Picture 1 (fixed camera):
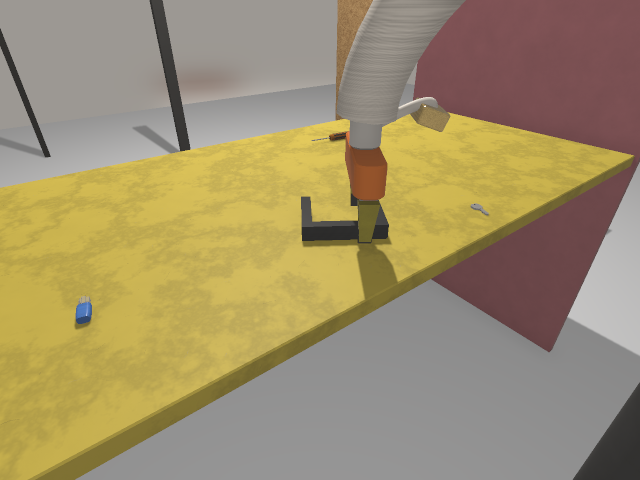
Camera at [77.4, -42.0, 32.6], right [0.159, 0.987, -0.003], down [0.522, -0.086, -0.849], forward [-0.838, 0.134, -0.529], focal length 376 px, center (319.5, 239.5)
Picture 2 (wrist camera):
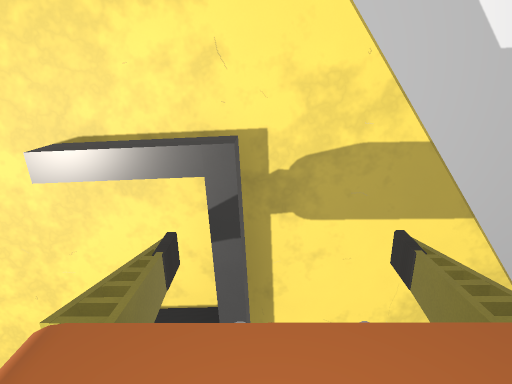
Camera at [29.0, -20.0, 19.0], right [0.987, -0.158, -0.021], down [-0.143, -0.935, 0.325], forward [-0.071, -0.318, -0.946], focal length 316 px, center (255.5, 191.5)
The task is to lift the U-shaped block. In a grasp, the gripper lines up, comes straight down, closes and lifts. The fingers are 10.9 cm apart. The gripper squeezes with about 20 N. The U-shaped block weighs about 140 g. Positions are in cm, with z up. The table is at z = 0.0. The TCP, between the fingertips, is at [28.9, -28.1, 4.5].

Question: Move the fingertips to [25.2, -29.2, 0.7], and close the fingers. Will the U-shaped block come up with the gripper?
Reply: Yes.

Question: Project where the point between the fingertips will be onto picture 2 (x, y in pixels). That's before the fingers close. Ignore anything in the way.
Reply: [226, 241]

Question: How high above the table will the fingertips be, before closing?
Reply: 0.7 cm

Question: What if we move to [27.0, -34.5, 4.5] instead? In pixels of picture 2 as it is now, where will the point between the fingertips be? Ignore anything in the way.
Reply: [267, 348]

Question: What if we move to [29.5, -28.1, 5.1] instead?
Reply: [298, 251]

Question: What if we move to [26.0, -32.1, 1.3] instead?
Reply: [245, 283]
